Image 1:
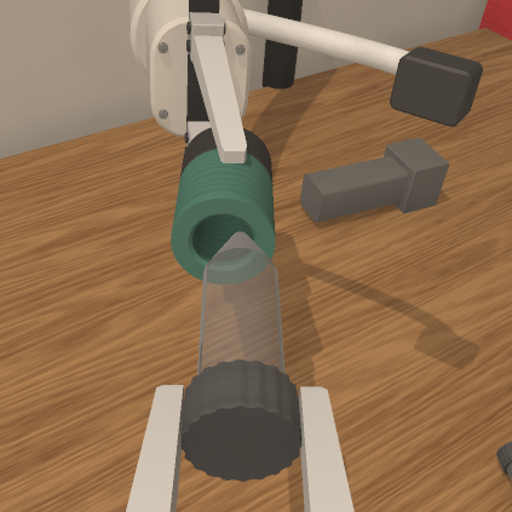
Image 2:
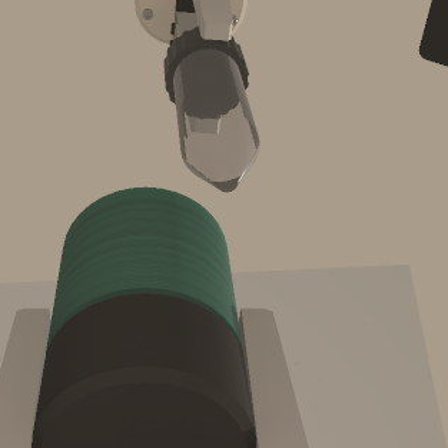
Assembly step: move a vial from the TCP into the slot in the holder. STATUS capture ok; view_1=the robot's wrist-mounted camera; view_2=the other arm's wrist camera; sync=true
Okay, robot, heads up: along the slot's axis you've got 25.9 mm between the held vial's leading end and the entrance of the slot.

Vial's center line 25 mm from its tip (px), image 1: (240, 291)

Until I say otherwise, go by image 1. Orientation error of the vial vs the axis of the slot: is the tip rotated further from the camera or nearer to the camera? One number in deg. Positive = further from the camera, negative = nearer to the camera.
-1
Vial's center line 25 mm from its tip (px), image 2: (218, 137)
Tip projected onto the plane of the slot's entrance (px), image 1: (241, 194)
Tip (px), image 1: (240, 239)

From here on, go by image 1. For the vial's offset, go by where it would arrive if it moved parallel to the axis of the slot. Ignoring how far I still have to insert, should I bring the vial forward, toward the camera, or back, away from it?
I should bring it back.

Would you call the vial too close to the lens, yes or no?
Yes
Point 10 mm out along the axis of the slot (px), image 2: (145, 234)
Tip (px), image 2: (227, 183)
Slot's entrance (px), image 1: (223, 243)
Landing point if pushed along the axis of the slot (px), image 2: (237, 240)
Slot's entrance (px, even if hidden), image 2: (145, 259)
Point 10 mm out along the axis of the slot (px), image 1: (222, 260)

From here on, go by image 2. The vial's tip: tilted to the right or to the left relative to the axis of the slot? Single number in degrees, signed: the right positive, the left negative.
1

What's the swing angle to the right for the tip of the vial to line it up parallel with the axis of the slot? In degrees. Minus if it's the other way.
-1

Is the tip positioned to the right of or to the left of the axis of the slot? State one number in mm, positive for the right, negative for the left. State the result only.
20.5
